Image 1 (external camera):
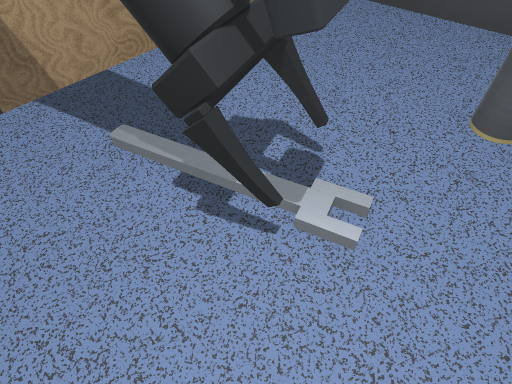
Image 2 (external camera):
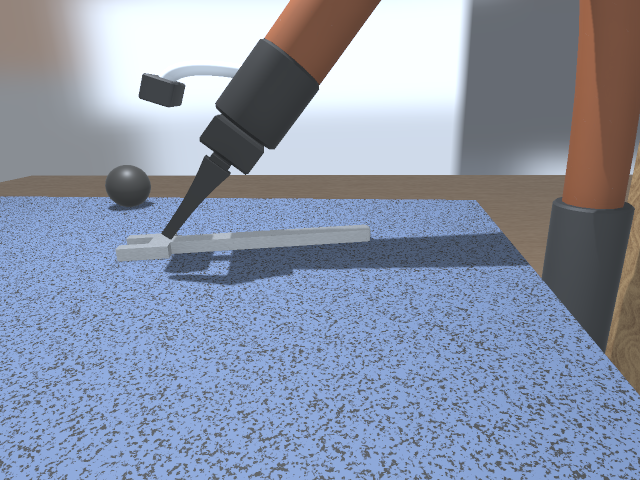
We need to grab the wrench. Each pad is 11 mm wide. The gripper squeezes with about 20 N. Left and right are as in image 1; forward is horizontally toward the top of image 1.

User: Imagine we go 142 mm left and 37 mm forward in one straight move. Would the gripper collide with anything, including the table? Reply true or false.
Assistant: false
